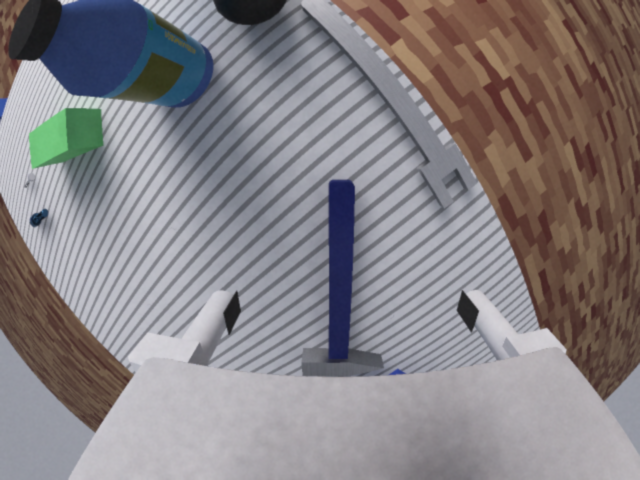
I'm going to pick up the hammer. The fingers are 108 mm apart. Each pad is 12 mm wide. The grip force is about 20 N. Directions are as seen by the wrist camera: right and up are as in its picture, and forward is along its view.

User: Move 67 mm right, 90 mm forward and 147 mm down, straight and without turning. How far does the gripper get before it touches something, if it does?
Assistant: All the way

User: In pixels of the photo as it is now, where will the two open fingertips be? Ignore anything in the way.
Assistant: (349, 423) and (453, 412)

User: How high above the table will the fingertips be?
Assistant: 67 mm

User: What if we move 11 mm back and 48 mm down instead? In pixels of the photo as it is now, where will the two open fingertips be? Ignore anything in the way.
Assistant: (239, 397) and (456, 393)

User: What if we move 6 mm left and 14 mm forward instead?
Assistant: (236, 294) and (437, 295)
